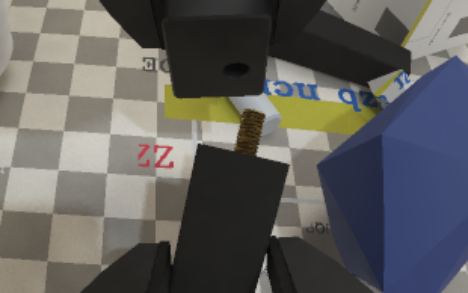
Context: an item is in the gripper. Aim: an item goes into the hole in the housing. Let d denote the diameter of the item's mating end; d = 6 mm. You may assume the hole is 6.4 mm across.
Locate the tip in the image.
(254, 112)
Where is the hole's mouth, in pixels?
(236, 71)
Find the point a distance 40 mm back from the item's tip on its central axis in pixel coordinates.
(216, 273)
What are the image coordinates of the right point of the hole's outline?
(249, 70)
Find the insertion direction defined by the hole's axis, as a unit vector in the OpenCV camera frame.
[-0.02, -0.92, 0.38]
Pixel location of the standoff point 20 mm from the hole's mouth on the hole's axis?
(240, 140)
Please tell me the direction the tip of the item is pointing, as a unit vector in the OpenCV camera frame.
[0.24, -0.96, 0.13]
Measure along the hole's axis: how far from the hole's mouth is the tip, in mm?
12.9 mm
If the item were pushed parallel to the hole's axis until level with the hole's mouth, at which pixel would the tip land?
(251, 69)
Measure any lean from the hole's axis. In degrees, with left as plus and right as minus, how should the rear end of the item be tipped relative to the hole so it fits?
-16.4°
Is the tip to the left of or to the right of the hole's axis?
Right
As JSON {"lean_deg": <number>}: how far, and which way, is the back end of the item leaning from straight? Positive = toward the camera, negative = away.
{"lean_deg": -13.6}
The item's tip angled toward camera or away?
toward
